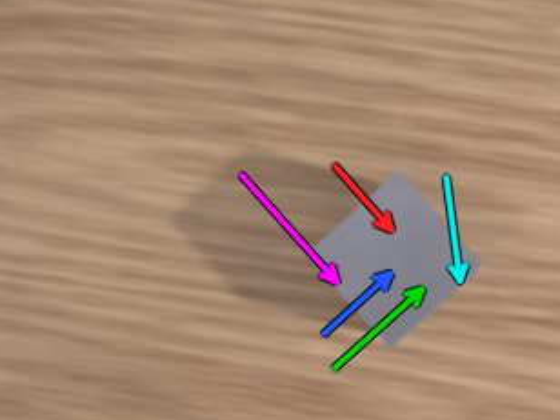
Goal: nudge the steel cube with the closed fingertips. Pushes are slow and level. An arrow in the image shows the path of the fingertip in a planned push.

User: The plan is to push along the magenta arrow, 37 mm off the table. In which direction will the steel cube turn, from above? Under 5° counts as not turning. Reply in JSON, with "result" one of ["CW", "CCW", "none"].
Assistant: {"result": "CCW"}
